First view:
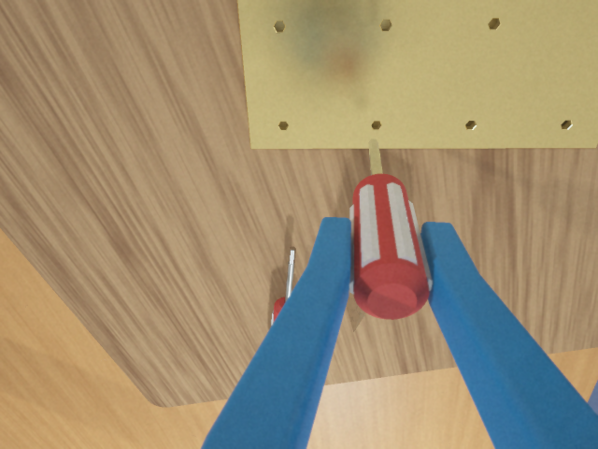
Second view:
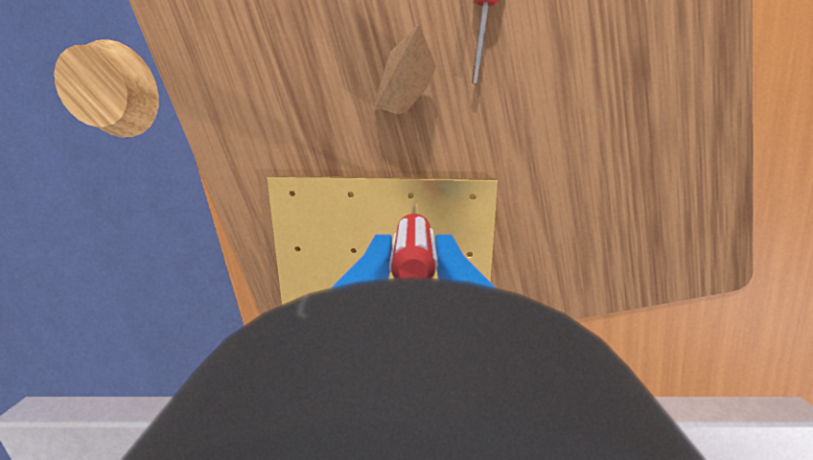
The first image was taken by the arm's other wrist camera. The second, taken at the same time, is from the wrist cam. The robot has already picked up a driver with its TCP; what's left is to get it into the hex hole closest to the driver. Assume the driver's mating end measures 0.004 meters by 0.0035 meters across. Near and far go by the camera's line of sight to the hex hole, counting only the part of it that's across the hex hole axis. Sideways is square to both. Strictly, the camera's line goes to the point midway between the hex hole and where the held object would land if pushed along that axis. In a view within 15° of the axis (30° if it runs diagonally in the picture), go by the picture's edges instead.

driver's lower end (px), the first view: [373, 142]
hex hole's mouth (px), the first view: [376, 125]
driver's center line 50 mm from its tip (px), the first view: [380, 204]
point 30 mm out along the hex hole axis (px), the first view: [386, 155]
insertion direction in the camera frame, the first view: [0.03, -0.58, 0.81]
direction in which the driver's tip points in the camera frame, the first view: [0.11, -0.53, 0.84]
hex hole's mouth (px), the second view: [410, 195]
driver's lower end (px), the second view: [414, 205]
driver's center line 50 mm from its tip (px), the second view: [413, 232]
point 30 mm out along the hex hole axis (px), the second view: [406, 205]
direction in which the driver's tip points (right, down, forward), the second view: [0.01, -0.33, 0.94]
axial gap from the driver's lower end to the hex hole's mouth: 22 mm
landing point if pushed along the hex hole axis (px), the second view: [416, 198]
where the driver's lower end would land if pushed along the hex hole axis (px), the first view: [367, 122]
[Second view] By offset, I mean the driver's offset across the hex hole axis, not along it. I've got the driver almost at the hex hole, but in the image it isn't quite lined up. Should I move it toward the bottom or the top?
top
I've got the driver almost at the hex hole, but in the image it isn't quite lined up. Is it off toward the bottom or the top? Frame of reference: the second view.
bottom
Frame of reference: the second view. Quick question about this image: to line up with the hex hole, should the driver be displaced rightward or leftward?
It should be displaced leftward.
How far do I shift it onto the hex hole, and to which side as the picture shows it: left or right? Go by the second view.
4 mm to the left
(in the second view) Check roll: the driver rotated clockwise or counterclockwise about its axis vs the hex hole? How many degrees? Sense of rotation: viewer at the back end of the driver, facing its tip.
Can't tell exactly from this view: probably between 23° clockwise and 5° counterclockwise. A closer look or another angle would help.
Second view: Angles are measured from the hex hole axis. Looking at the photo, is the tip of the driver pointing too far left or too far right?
It's pointing too far left.
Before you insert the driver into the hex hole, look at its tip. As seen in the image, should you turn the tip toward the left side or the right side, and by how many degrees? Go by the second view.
The right side, 4 degrees
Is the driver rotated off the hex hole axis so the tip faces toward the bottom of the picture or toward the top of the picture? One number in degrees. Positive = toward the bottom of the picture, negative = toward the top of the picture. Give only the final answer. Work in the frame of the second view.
-3
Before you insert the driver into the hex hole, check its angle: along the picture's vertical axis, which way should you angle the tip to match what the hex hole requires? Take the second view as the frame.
Down
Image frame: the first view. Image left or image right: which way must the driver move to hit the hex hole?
Image right
